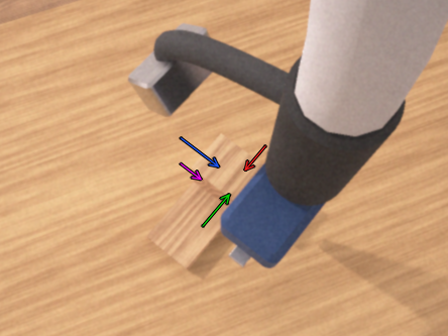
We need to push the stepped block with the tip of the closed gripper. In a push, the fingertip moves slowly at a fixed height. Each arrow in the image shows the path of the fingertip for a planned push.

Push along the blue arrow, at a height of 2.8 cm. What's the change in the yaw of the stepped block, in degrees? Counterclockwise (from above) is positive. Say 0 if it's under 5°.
-16
